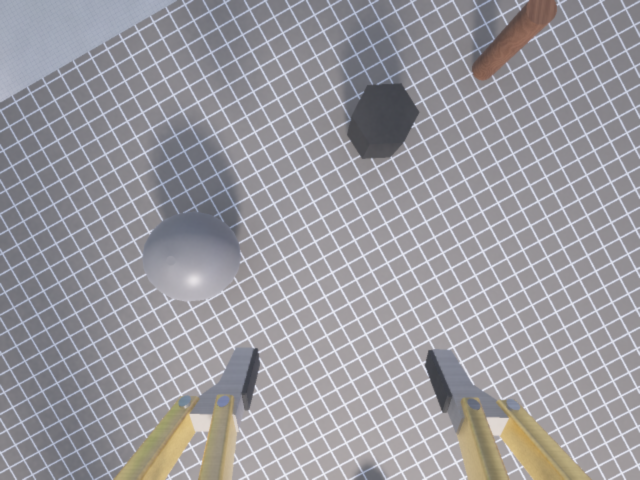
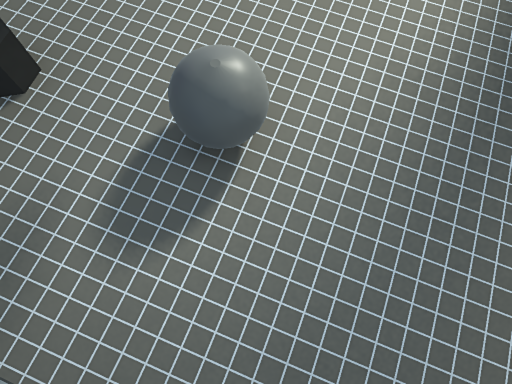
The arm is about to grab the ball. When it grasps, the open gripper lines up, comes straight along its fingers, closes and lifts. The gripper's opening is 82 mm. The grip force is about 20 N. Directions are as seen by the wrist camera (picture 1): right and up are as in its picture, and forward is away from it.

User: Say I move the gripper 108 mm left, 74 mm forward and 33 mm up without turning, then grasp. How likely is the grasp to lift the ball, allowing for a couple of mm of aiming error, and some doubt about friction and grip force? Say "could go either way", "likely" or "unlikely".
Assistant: likely
